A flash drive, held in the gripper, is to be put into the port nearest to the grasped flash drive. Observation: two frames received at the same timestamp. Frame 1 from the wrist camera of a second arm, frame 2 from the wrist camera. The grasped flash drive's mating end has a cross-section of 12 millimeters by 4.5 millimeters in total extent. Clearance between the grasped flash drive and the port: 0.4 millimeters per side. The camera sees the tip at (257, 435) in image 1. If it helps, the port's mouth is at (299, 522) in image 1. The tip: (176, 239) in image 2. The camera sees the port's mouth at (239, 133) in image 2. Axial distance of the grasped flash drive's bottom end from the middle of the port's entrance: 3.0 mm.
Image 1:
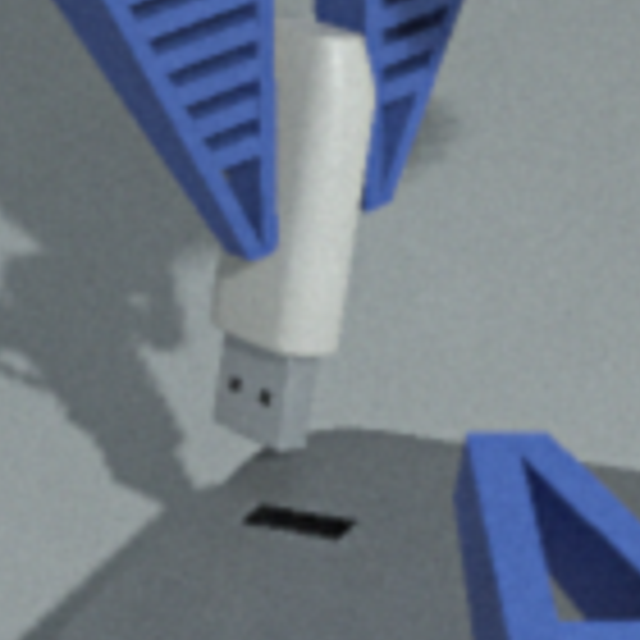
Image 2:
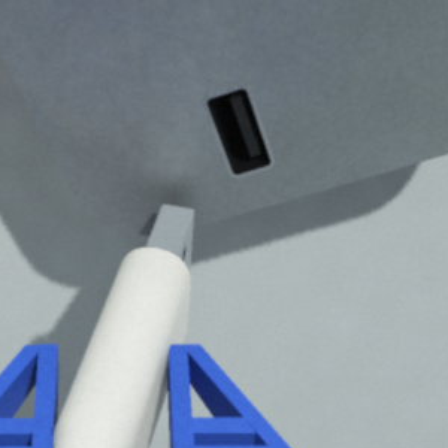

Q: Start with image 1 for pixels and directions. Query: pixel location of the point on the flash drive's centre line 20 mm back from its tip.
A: (281, 270)
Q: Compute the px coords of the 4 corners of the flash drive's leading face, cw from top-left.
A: (210, 422), (238, 418), (306, 448), (277, 452)
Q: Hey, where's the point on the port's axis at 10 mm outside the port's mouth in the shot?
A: (293, 443)
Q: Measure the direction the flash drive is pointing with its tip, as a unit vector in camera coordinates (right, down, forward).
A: [-0.10, 0.93, 0.35]
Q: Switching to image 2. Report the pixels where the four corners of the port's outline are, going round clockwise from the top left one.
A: (205, 100), (245, 87), (272, 164), (233, 175)
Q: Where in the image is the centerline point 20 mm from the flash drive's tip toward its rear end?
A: (140, 338)
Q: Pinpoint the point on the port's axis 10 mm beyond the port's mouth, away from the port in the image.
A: (245, 181)
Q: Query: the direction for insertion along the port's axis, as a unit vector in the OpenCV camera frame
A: [-0.01, -0.75, 0.66]
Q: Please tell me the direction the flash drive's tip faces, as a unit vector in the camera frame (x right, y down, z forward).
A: [0.26, -0.72, 0.65]
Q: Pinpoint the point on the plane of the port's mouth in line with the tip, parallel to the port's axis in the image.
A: (175, 225)
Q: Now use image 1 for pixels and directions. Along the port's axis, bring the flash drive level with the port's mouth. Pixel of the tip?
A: (259, 458)
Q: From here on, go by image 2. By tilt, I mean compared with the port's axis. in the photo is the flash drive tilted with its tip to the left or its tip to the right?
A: right
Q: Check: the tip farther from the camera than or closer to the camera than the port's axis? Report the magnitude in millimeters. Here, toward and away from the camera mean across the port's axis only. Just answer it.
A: 14 mm farther
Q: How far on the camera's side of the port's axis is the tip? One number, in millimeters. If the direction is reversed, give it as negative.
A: -14
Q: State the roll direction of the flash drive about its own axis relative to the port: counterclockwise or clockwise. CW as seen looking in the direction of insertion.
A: clockwise
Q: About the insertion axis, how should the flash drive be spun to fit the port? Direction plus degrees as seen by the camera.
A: CCW 21°
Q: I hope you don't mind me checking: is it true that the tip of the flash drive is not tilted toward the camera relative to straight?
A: Yes
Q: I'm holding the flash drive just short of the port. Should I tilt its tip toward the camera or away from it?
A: Toward the camera.
